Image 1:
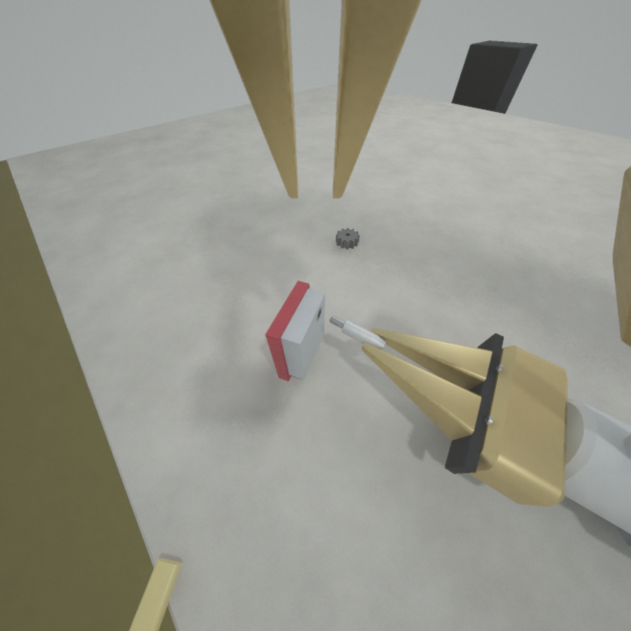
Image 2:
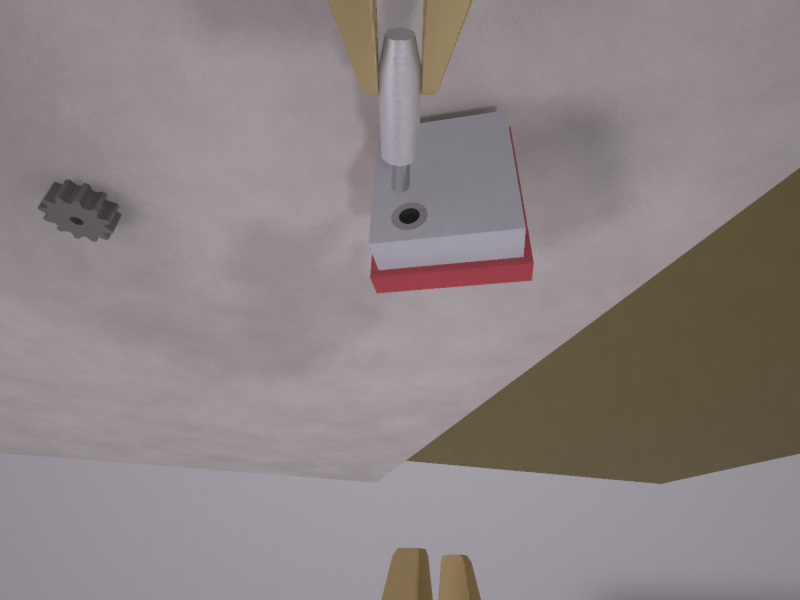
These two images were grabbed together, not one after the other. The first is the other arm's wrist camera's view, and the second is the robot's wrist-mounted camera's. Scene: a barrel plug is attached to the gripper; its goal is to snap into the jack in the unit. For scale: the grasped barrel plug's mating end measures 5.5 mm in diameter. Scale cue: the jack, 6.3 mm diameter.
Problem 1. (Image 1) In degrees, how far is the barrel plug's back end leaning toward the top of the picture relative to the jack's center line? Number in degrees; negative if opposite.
-11.4
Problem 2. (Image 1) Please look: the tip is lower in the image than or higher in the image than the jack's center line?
lower
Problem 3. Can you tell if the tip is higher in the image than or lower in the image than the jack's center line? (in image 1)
lower
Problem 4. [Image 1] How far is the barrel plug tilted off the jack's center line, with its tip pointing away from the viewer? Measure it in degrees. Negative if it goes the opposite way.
2.5
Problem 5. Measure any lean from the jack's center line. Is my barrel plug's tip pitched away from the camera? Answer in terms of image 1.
Yes.
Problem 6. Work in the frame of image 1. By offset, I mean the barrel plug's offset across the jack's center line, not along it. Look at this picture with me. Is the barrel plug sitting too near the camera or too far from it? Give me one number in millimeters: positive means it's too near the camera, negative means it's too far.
-3 mm
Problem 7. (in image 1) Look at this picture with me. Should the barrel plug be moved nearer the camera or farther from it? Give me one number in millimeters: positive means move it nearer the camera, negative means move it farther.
+3 mm
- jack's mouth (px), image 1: (319, 313)
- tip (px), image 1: (330, 318)
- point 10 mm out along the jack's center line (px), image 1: (332, 317)
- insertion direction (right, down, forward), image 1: [-0.93, -0.28, 0.23]
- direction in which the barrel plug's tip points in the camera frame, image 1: [-0.85, -0.46, 0.27]
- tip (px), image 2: (400, 188)
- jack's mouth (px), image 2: (409, 216)
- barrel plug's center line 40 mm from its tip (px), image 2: (400, 34)
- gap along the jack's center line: 8 mm
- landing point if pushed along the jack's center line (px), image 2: (405, 208)
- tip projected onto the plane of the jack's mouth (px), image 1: (320, 315)
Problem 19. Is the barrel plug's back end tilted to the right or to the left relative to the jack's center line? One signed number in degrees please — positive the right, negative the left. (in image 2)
11.3
